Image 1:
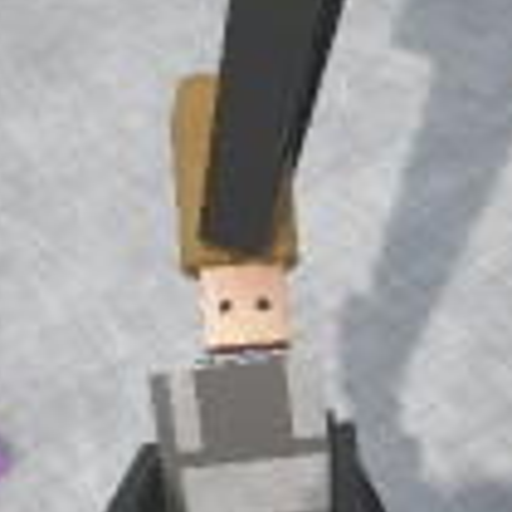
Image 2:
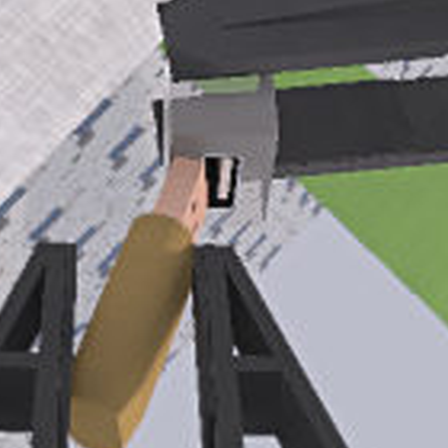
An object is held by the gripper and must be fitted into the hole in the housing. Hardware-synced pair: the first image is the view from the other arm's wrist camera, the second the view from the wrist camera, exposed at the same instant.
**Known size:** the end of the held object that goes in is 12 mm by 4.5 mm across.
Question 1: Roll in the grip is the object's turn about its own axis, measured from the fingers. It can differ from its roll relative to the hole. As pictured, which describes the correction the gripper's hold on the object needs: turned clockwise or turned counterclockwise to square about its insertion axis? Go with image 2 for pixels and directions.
It needs to be turned clockwise.
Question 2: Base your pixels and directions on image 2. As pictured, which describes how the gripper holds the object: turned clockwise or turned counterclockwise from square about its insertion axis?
It's held turned counterclockwise from square.
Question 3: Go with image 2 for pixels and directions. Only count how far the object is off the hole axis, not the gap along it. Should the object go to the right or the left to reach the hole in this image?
The right
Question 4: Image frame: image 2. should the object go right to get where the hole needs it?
yes
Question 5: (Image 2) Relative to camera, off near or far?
Near
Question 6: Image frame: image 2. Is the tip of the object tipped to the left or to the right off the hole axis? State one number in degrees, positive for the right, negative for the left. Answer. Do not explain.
19.1
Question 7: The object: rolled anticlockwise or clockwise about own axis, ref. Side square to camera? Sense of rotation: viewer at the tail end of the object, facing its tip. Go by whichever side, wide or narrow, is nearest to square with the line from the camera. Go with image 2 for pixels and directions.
anticlockwise
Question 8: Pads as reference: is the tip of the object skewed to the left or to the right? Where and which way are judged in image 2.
right
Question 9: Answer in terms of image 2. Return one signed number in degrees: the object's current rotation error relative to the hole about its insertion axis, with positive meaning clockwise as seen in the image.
-5.2
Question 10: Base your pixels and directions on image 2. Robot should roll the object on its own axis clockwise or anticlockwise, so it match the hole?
clockwise
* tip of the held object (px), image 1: (248, 349)
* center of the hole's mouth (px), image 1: (238, 359)
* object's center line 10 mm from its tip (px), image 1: (242, 281)
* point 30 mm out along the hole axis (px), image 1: (211, 138)
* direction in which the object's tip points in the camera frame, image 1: [0.10, 0.97, -0.21]
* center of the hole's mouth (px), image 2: (219, 182)
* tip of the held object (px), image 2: (191, 183)
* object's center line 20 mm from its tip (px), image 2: (146, 294)
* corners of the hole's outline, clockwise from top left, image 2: (204, 156), (240, 157), (233, 207), (199, 207)
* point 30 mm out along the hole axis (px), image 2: (227, 366)
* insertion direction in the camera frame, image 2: [0.01, -0.75, 0.66]
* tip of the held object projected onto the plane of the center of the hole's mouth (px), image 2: (191, 178)
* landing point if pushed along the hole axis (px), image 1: (248, 356)
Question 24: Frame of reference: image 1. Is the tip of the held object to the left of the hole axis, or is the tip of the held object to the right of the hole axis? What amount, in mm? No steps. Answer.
2 mm right
